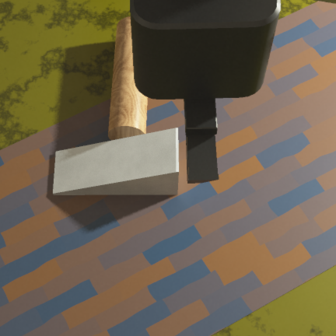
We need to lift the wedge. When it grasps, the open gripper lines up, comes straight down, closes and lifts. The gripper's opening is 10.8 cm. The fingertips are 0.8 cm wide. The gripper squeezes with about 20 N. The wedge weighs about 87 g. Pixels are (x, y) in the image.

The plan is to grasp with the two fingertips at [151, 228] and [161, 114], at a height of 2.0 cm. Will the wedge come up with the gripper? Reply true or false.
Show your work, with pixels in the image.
Way in: clear.
The fingers overlap it by 1.7 cm from their tips.
Width at the pads: 4.0 cm
Once gripped, the pads press on it head-on.
Weight: about 87 g
Center of mass: [133, 165], 2.0 cm horizontally from the middle of where it's gripped
The pads can hold that.
Answer: true
